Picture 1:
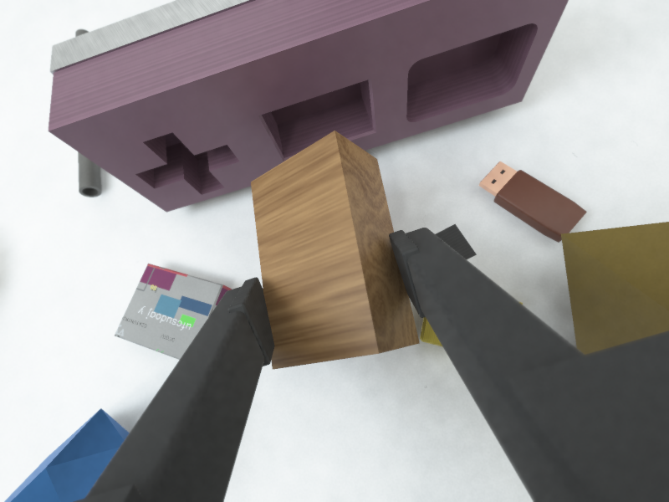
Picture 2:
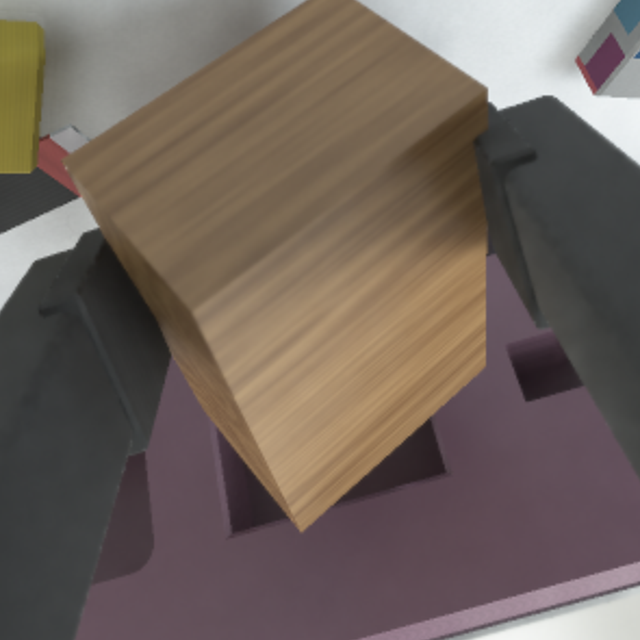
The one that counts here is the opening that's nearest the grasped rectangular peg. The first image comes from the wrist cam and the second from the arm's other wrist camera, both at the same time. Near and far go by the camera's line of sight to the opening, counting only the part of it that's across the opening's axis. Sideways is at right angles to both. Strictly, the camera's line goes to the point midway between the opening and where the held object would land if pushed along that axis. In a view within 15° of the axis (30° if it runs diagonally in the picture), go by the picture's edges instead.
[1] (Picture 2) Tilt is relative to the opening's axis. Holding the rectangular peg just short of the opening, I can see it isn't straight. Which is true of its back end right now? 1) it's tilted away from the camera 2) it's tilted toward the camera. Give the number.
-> 1

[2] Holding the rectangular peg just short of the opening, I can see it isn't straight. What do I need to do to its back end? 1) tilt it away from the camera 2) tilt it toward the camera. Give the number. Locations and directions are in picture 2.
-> 2

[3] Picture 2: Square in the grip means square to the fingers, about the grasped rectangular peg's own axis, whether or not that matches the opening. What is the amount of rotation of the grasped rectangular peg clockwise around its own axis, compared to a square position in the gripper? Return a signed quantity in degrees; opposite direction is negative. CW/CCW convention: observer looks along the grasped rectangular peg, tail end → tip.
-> -28

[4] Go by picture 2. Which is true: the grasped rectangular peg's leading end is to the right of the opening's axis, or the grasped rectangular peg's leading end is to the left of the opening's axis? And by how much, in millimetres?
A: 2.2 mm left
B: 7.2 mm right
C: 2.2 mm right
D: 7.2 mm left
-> B

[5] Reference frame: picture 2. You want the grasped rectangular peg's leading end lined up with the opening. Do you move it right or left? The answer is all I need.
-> left

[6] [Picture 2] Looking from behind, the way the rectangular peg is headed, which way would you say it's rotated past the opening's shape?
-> Counterclockwise.

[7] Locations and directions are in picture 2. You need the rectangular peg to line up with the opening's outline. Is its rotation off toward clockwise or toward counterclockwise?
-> It's off toward counterclockwise.

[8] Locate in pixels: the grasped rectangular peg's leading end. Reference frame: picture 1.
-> (313, 170)

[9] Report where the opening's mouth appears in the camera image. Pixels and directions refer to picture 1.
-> (322, 124)

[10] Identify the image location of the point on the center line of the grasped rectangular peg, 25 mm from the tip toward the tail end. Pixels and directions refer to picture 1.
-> (324, 231)

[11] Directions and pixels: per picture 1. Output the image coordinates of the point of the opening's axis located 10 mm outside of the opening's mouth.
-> (327, 144)

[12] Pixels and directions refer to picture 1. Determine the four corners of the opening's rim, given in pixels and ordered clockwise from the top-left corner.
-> (261, 116), (369, 81), (374, 131), (284, 159)

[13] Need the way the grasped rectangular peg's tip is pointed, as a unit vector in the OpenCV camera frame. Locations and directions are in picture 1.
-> [-0.17, -0.95, 0.26]

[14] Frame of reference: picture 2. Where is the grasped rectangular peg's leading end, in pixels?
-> (343, 388)

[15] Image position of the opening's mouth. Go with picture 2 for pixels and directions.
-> (321, 428)

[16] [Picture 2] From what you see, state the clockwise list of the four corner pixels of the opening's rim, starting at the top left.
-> (208, 390), (404, 333), (446, 471), (230, 532)

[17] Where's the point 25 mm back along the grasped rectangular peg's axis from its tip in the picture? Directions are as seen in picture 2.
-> (324, 317)

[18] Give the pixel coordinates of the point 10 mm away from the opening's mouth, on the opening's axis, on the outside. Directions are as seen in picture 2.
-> (310, 413)

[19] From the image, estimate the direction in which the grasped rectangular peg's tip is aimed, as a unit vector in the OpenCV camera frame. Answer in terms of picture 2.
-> [0.14, 0.63, 0.76]

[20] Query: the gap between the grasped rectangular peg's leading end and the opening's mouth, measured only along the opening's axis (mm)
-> 20.9

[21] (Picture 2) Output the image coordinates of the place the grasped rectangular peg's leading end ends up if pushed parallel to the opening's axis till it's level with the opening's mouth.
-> (362, 424)

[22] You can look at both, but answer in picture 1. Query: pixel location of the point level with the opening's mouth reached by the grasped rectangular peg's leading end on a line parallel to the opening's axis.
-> (303, 128)

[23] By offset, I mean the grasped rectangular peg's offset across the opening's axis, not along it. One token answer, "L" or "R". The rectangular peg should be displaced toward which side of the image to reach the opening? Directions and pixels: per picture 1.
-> R
